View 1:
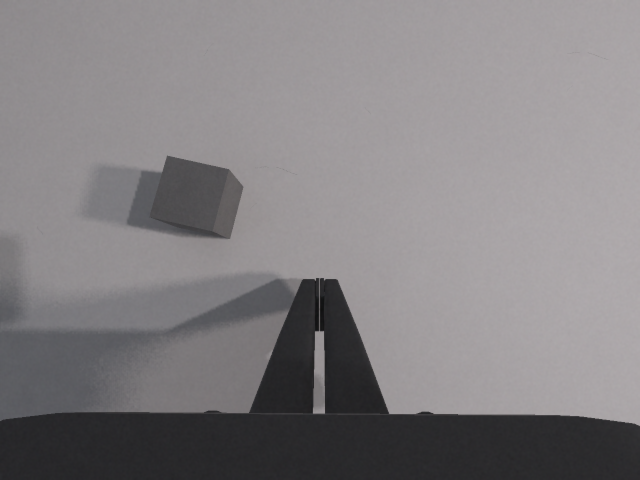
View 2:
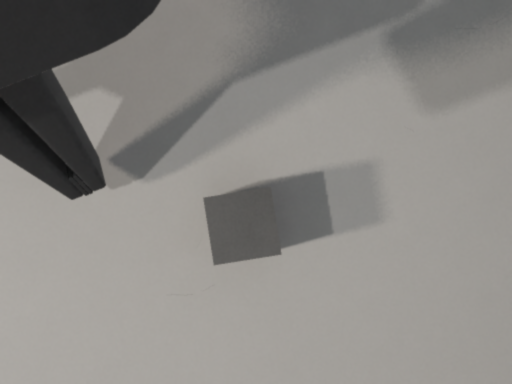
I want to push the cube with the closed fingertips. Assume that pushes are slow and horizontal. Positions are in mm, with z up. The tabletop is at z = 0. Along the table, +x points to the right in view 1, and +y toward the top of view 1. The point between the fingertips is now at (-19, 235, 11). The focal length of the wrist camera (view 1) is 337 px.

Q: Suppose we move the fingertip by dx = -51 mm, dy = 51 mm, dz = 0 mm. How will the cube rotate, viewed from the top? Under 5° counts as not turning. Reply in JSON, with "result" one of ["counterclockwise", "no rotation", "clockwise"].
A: {"result": "counterclockwise"}

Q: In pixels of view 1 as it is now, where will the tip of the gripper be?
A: (202, 175)
